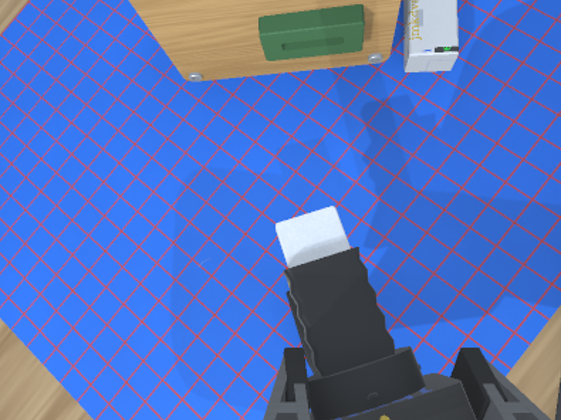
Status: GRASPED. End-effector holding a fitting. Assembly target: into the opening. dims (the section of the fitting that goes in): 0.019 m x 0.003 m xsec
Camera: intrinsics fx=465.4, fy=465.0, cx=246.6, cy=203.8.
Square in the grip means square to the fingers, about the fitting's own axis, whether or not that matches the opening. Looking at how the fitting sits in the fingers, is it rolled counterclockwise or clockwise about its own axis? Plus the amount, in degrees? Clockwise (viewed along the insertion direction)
3° counterclockwise

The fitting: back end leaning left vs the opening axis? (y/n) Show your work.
Tip at (304, 215)
50 mm back along its center line: (363, 385)
If it were straight, that would be at (310, 392)
The difference has a component of 53.7 px right
At about 3.7 px/mm, that's 53.7 / 3.7 = 14.5 mm
Its back end leans asin(14.5 / 50) = 17° that way, so its tip points left
=> No

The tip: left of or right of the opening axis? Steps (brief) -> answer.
Tip at (304, 215), opening at (312, 43)
Gap along the axis ≈ 59.5 mm
Pushed straight in, it lands at (298, 35)
Its miss has a component of 13.6 px left
Scale that way ≈ 3.06 px/mm
Offset = 13.6 / 3.06 = 4.4 mm
=> Left

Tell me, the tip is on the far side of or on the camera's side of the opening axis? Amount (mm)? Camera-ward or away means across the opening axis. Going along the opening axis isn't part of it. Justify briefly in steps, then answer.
Tip at (304, 215), opening at (312, 43)
Gap along the axis ≈ 59.5 mm
Pushed straight in, it lands at (298, 35)
Its miss has a component of 9.1 px towards the camera
Scale that way ≈ 1.64 px/mm
Offset = 9.1 / 1.64 = 5.5 mm
=> 5.5 mm to the camera's side

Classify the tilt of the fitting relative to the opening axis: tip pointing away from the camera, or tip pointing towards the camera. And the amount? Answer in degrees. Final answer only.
1° away

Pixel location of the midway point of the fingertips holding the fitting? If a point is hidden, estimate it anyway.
(377, 366)

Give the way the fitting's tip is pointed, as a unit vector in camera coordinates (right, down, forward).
[-0.29, -0.92, 0.25]
